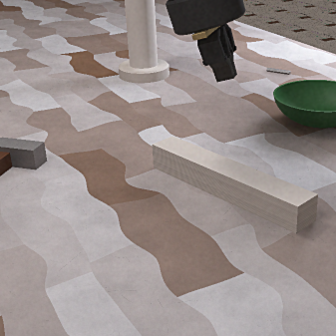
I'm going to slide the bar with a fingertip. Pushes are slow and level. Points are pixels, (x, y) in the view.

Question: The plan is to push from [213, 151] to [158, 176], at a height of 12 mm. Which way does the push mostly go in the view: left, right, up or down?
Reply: left

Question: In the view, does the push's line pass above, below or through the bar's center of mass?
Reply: Above it

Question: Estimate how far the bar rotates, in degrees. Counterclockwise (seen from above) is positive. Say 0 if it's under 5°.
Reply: 35
